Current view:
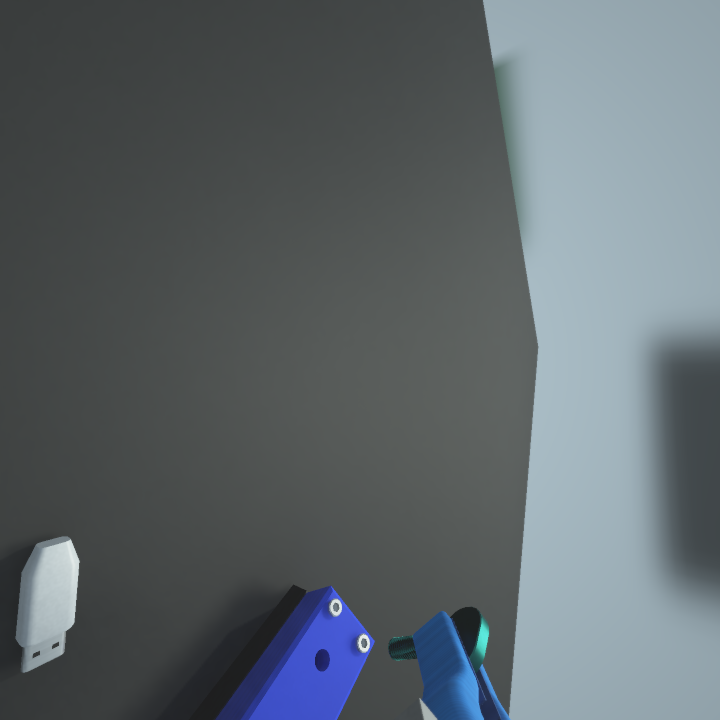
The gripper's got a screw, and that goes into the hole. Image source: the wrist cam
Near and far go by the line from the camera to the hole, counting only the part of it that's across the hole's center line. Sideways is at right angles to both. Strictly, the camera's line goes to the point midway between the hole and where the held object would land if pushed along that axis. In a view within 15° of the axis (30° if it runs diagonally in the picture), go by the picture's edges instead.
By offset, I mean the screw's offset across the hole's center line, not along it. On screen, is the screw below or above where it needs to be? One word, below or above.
above
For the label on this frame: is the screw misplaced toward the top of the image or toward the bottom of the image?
Top
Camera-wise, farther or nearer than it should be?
Farther
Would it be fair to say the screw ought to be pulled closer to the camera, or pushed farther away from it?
pulled
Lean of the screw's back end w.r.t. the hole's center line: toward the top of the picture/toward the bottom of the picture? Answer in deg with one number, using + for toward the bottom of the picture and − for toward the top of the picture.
-1
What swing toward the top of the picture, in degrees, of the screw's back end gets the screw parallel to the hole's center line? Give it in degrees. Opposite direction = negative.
-1
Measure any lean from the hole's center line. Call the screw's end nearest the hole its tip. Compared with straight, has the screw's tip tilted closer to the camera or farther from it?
Closer to the camera.
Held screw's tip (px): (394, 649)
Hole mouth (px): (322, 660)
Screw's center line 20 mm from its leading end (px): (439, 644)
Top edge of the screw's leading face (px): (393, 637)
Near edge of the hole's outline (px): (314, 660)
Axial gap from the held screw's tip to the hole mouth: 28 mm
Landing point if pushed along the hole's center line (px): (348, 651)
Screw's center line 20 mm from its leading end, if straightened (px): (436, 646)
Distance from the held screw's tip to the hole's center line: 12 mm
